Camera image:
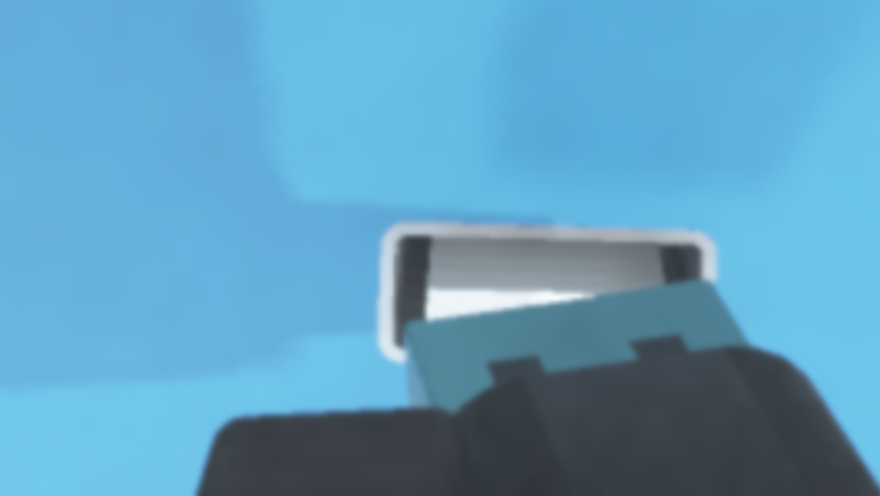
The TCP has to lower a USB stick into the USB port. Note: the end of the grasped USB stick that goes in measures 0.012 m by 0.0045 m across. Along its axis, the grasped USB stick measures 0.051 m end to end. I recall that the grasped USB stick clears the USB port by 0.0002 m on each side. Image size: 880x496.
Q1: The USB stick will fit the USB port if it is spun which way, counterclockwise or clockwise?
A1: clockwise
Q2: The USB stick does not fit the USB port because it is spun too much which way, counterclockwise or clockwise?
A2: counterclockwise
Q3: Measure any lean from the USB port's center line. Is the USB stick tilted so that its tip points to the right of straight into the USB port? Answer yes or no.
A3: no
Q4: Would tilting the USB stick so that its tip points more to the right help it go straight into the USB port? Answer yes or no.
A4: yes
